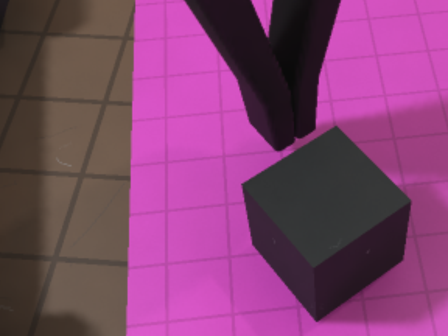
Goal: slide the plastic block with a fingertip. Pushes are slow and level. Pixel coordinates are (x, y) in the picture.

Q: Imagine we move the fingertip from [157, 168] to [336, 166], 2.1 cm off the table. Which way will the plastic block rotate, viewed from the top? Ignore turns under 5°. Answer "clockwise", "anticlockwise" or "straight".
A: clockwise
